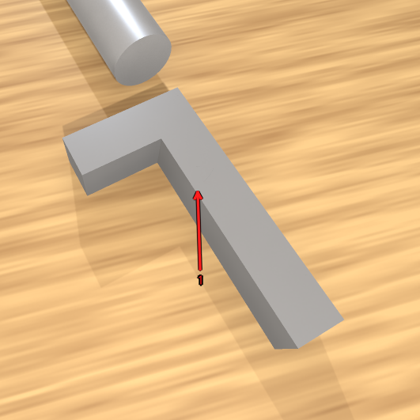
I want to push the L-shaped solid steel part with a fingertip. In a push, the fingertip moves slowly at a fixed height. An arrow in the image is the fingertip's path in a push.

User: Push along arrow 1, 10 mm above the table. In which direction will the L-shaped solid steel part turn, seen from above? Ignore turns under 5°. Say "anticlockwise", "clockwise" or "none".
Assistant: anticlockwise
